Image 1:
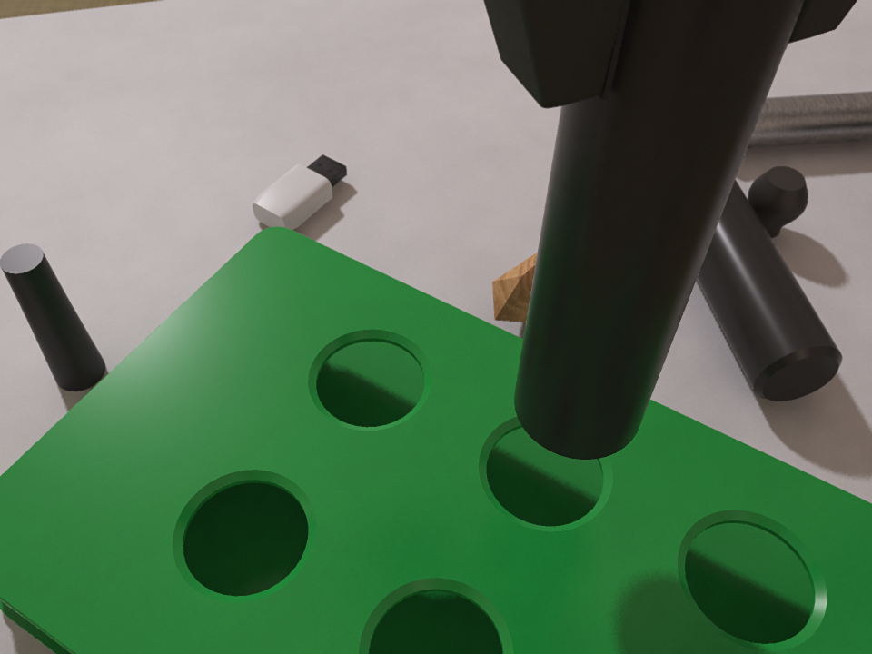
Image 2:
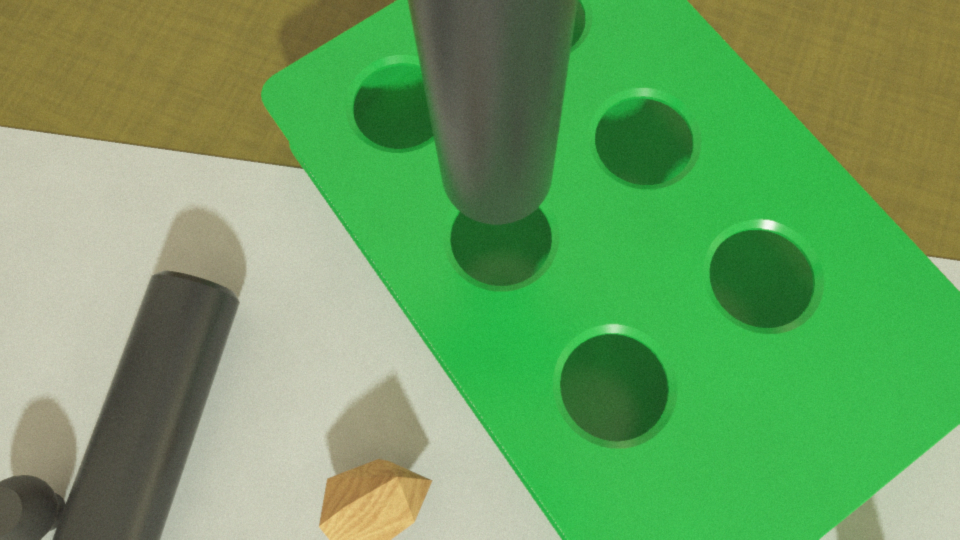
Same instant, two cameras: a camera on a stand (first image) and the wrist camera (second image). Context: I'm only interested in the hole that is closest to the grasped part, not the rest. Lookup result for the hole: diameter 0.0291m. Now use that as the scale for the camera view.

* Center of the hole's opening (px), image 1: (545, 469)
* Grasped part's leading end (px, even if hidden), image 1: (576, 408)
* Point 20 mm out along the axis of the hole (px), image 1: (556, 425)
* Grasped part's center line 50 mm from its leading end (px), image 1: (620, 244)
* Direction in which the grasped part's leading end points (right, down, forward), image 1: [-0.01, 0.63, 0.77]
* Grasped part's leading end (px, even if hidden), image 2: (497, 175)
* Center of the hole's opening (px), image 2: (501, 235)
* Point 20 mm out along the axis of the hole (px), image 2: (500, 209)
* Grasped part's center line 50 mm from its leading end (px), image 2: (494, 65)
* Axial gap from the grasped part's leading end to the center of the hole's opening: 32.4 mm
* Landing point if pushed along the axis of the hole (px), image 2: (498, 221)
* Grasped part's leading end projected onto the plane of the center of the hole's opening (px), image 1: (556, 482)

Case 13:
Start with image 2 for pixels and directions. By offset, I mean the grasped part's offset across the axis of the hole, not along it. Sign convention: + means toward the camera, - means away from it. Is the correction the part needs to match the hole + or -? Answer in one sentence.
The correction is +.

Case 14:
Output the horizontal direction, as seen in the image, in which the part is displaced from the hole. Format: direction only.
left
